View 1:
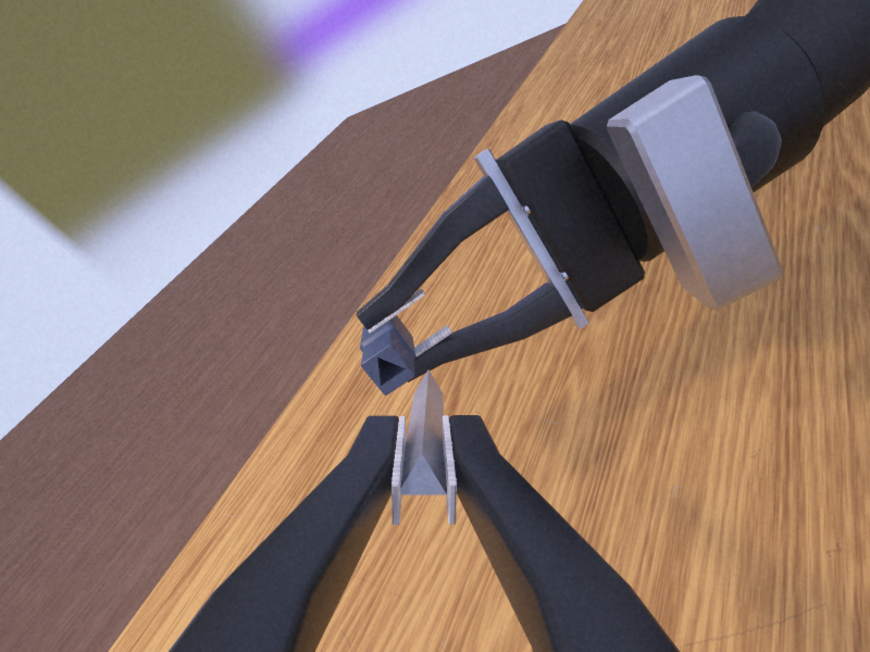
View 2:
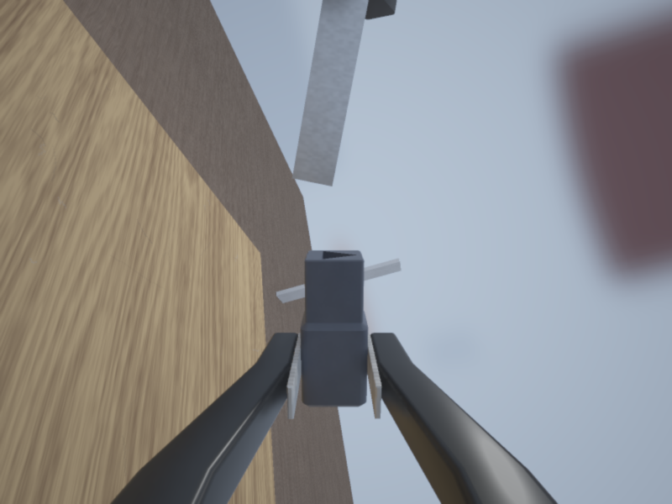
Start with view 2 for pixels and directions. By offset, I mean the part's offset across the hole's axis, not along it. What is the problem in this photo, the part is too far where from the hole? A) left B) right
A
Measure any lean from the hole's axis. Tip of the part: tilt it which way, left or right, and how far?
11.2° to the right
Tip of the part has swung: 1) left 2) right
1
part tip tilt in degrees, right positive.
-11.2
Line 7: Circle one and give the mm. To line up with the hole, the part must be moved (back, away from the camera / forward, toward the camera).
Back, away from the camera, 14 mm
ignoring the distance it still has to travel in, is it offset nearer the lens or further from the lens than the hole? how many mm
nearer the lens, 14 mm
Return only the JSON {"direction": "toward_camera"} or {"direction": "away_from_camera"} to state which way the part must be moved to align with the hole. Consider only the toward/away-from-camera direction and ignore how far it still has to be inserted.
{"direction": "away_from_camera"}
